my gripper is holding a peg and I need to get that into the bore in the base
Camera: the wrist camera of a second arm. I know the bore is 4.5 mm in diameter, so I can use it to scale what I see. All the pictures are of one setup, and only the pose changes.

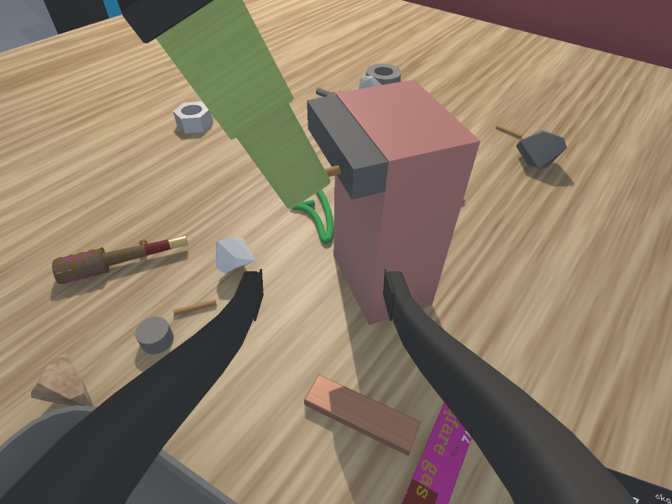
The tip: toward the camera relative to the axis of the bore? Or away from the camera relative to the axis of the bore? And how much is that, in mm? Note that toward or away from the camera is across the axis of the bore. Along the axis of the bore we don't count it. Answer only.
Away, 2 mm

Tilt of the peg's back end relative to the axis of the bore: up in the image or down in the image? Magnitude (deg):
Down, 3°
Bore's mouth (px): (345, 172)

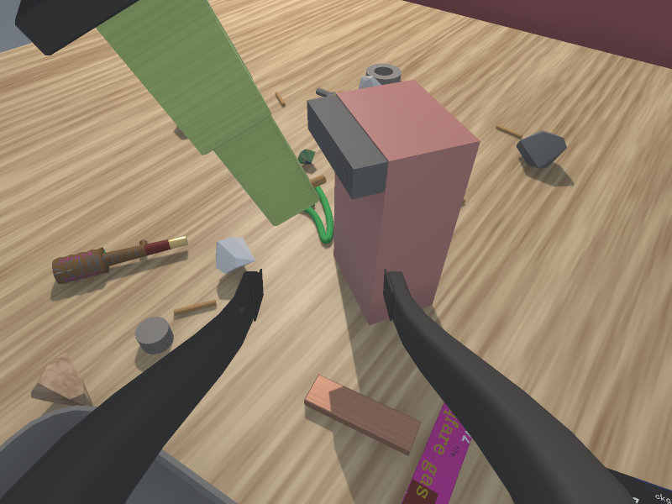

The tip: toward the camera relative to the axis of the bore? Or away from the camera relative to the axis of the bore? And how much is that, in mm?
Toward, 4 mm

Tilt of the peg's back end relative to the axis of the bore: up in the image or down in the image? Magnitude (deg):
Down, 9°
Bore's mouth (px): (345, 172)

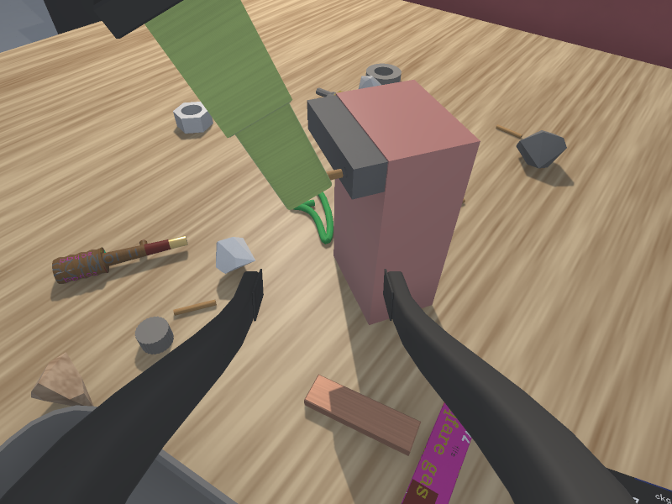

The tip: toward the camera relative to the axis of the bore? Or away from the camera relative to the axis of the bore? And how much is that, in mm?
0 mm

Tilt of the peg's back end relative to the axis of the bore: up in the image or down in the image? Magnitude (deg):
0°
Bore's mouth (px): (345, 172)

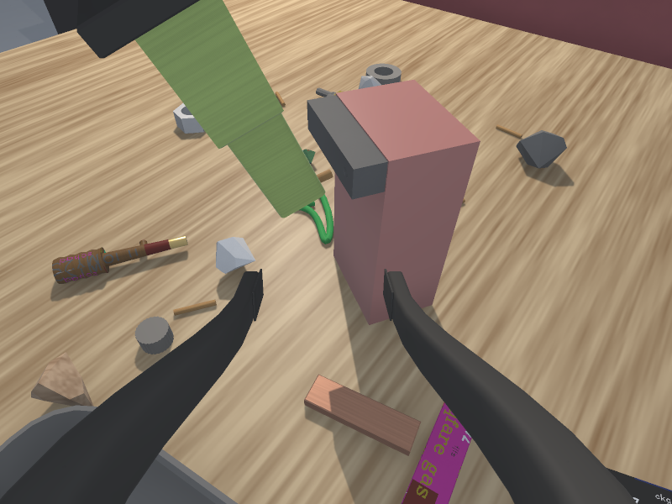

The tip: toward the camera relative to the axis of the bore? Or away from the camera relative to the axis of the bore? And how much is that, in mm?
Away, 1 mm

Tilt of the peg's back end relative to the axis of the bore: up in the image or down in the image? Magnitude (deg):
Down, 11°
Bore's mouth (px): (345, 172)

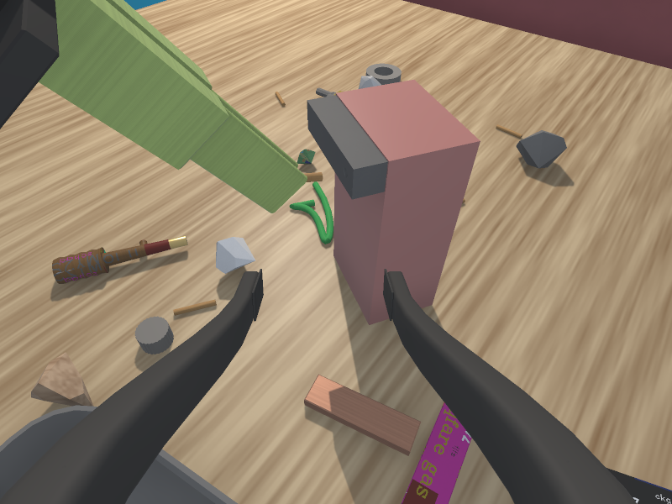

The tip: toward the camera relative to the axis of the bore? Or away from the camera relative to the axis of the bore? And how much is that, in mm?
Away, 1 mm

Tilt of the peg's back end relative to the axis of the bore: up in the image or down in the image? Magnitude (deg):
Up, 8°
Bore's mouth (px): (345, 172)

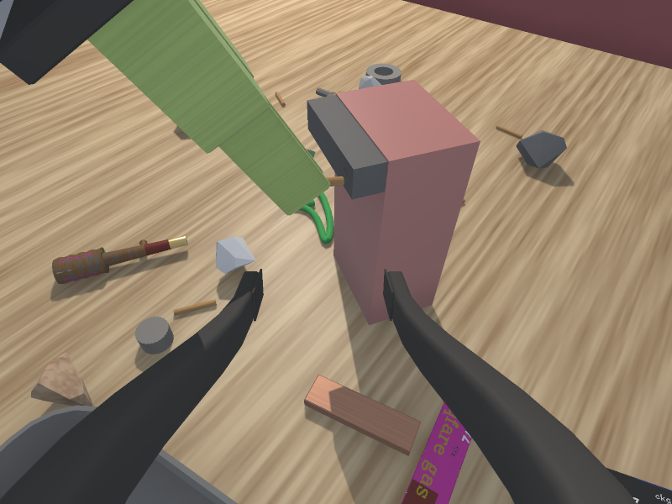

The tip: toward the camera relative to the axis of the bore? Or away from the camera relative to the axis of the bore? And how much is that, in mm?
Toward, 6 mm

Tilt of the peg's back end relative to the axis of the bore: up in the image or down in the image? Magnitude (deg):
Up, 8°
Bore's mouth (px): (345, 172)
